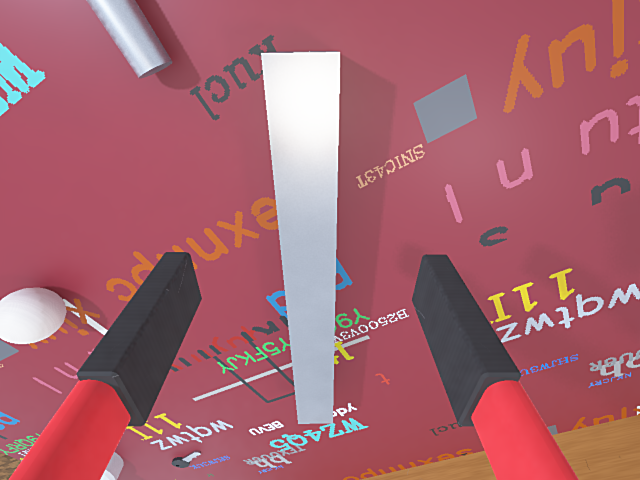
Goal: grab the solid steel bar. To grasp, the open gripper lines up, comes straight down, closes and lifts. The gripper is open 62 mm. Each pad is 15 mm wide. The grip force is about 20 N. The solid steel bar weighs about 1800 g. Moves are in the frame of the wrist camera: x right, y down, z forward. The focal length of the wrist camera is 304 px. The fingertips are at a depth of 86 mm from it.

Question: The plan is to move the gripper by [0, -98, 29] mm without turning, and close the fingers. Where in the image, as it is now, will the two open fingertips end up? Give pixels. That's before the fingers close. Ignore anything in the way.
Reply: [228, 7] and [392, 10]

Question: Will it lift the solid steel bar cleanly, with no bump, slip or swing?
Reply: No.
